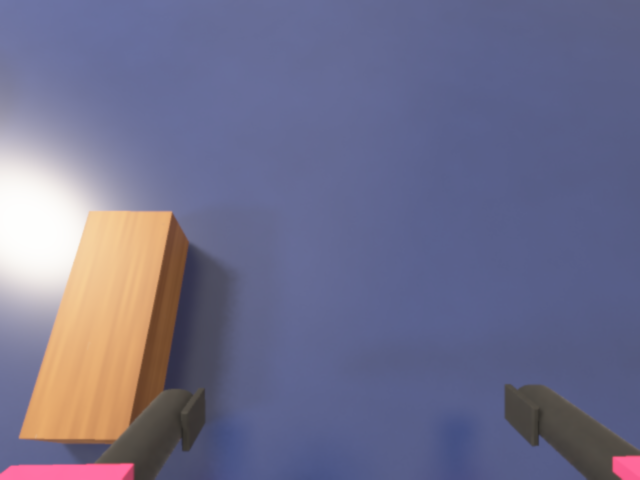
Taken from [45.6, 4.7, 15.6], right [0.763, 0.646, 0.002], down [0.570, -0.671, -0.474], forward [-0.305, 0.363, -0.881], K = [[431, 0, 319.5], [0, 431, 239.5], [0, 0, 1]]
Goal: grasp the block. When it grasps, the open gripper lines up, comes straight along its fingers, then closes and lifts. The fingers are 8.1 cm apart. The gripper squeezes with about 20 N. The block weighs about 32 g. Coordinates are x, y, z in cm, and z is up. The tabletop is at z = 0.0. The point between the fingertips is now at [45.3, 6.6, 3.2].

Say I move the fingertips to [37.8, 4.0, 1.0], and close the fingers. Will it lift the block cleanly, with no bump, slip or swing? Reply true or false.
true
